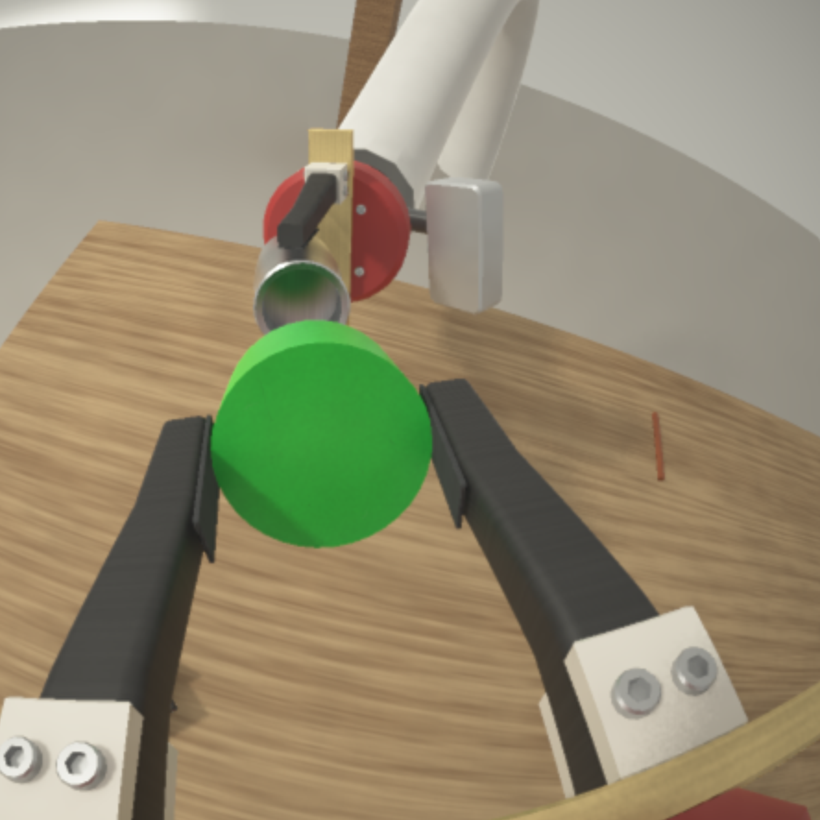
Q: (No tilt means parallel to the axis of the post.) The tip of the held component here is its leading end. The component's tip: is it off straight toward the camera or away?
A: Away, by 7°.
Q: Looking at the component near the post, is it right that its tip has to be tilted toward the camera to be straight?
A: Yes
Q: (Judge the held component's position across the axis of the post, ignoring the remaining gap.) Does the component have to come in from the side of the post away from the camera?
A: Yes
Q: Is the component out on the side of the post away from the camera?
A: Yes
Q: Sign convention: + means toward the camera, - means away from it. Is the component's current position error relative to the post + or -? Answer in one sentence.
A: The error is -.
